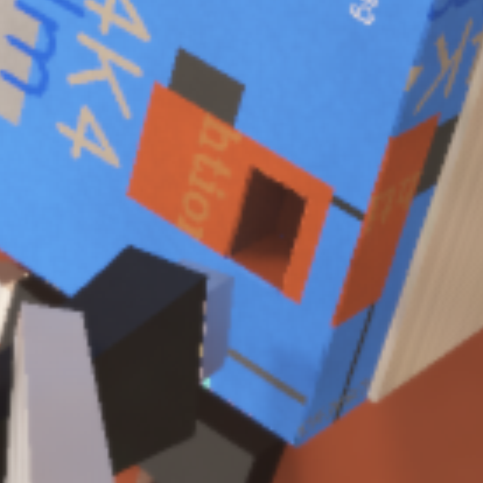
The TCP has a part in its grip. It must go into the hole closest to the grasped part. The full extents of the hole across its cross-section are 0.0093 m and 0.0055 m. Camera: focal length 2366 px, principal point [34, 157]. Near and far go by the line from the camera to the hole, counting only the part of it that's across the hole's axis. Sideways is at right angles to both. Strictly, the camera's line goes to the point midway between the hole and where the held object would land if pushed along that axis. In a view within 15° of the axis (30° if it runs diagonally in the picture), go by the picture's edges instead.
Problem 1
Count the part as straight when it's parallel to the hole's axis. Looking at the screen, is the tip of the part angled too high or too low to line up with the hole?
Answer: Too high

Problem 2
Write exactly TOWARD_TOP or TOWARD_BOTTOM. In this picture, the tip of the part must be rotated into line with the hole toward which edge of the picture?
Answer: TOWARD_BOTTOM

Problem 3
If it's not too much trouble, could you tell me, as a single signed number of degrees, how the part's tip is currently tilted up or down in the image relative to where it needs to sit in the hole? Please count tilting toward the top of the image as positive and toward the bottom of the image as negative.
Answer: +2°

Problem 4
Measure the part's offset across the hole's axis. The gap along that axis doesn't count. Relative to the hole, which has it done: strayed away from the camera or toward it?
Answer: away

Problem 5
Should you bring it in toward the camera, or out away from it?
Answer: In toward the camera

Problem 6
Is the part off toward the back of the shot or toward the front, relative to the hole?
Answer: Toward the back

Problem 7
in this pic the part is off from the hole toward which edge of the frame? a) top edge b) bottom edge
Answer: b

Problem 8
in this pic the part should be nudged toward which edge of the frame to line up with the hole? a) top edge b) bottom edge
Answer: a

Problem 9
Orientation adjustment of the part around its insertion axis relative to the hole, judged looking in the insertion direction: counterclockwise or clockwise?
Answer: clockwise

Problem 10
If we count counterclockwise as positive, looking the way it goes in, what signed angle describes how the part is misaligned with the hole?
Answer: 10°

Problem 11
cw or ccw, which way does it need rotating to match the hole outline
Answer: cw
